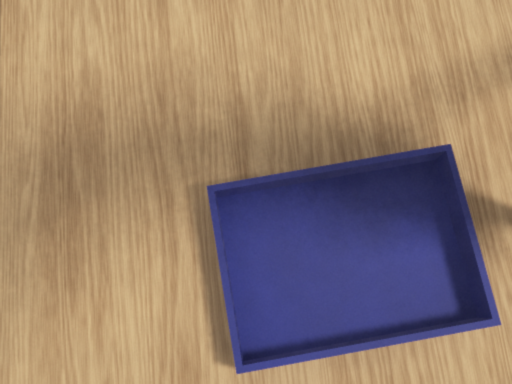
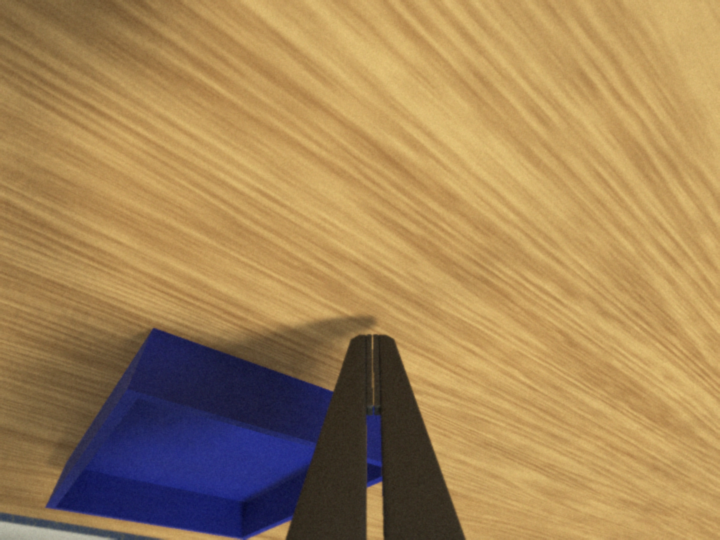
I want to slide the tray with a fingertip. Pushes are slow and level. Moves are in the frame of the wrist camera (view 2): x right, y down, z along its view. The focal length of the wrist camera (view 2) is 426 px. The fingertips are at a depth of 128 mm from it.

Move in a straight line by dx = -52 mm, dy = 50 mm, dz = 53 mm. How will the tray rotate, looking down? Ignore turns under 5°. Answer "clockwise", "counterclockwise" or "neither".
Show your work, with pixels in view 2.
The push goes from [372, 338] to [246, 437].
In view 2, it goes mostly left.
The center of mass is at [215, 455]. Projected to the push's height, it's at [214, 459].
The push's line passes through the center of mass.
Pushing left, through the center of mass, slides it with almost no turn.
Answer: neither
